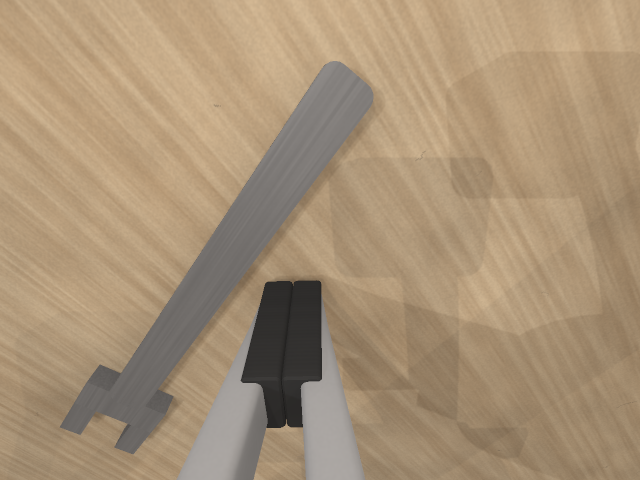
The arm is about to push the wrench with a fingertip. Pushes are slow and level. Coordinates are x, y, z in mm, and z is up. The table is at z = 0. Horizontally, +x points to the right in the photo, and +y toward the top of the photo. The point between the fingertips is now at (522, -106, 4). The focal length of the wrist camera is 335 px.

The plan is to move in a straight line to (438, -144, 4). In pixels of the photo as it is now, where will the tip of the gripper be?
(73, 384)

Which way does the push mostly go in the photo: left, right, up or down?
left

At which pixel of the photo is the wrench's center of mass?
(183, 318)

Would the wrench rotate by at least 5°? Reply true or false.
true
